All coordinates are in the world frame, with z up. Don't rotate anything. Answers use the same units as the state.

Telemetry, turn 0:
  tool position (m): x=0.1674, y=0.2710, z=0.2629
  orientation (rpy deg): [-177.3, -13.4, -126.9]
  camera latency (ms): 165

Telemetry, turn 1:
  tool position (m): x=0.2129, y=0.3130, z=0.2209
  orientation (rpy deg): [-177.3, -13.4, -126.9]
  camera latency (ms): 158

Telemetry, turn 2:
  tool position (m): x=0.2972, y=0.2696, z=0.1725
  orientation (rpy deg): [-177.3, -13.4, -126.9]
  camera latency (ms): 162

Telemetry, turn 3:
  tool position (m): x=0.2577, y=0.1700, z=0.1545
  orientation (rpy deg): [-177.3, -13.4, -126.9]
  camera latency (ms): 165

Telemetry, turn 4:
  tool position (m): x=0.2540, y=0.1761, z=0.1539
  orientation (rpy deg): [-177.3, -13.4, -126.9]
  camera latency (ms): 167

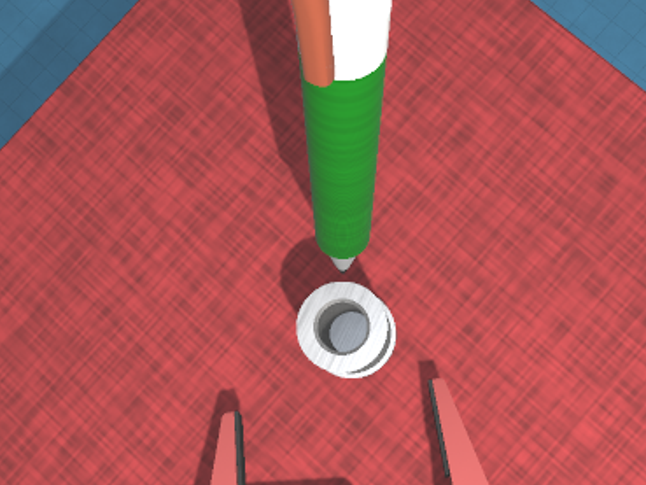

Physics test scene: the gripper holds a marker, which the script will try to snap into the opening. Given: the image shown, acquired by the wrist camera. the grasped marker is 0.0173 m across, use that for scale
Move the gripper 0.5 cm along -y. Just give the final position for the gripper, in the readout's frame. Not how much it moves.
x=0.2540, y=0.1711, z=0.1539

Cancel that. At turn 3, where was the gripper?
x=0.2577, y=0.1700, z=0.1545
